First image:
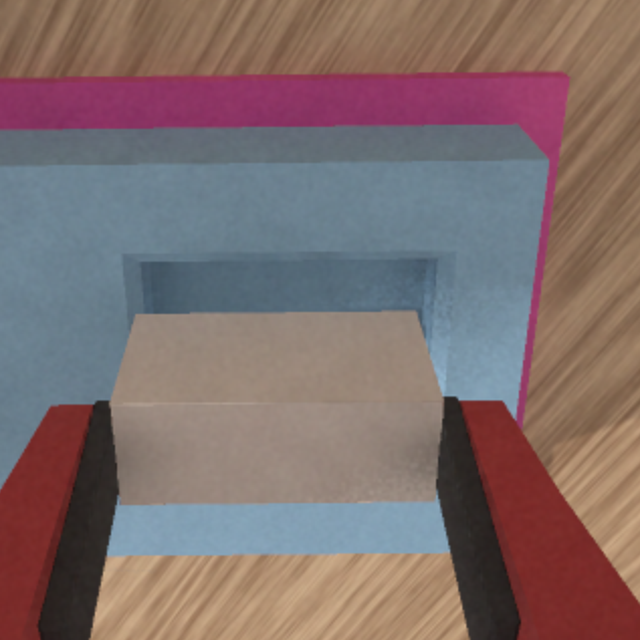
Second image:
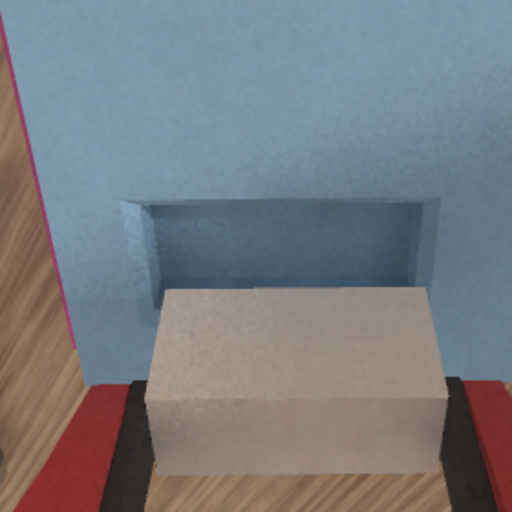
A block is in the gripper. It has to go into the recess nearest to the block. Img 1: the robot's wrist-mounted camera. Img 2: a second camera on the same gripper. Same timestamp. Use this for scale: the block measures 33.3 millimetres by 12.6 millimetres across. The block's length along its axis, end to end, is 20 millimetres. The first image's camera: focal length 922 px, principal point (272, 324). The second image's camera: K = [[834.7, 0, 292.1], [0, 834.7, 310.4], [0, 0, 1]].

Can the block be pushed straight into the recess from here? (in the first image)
Yes. It's lined up and straight, so slide it straight in.
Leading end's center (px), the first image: (276, 358)
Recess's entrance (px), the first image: (289, 328)
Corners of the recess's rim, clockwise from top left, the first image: (138, 268), (440, 264), (430, 385), (148, 388)
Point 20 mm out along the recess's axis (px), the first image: (292, 410)
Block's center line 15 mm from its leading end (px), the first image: (276, 426)
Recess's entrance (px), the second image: (282, 266)
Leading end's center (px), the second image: (295, 325)
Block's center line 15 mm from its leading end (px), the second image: (296, 405)
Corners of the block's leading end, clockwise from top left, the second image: (165, 288), (425, 286), (417, 359), (175, 362)
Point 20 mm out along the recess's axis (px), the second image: (281, 360)
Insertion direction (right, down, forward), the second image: [0.00, -0.62, 0.78]
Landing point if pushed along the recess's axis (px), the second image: (295, 276)
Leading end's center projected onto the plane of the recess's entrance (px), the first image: (275, 317)
